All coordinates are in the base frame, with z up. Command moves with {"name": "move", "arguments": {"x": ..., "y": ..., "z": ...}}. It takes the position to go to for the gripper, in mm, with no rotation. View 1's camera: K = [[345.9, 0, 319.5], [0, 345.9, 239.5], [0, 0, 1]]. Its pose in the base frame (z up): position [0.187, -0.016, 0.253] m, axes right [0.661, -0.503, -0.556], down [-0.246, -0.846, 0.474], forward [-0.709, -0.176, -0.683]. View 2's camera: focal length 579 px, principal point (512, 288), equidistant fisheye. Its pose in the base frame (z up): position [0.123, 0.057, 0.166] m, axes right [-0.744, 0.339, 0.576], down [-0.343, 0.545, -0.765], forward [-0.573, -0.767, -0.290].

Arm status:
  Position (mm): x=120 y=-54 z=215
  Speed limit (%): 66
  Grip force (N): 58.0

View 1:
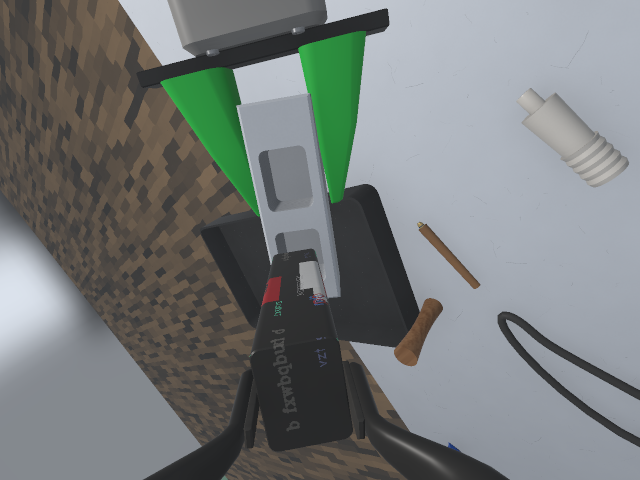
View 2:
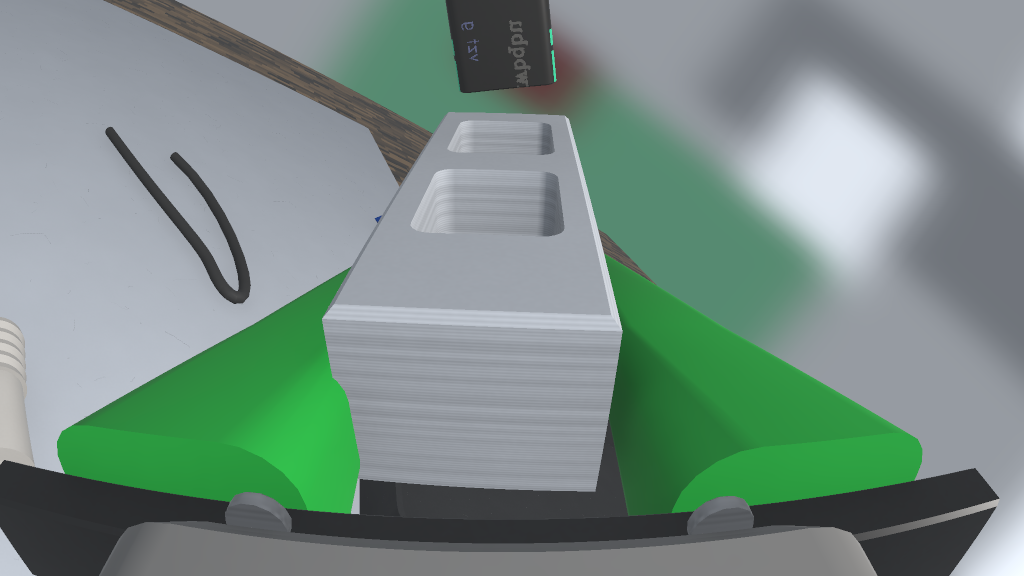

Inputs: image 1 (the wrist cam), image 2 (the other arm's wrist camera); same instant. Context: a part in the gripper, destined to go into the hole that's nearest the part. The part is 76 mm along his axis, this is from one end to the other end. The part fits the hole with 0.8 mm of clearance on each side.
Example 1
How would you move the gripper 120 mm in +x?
{"name": "move", "arguments": {"x": 240, "y": -54, "z": 215}}
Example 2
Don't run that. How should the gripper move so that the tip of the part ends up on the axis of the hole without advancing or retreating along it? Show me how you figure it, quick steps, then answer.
Now at x=120 y=-54 z=215
Move by x=2 y=4 z=-1
x: 120 + 2 = 122
y: -54 + 4 = -50
z: 215 - 1 = 214
Final answer: {"name": "move", "arguments": {"x": 122, "y": -50, "z": 214}}
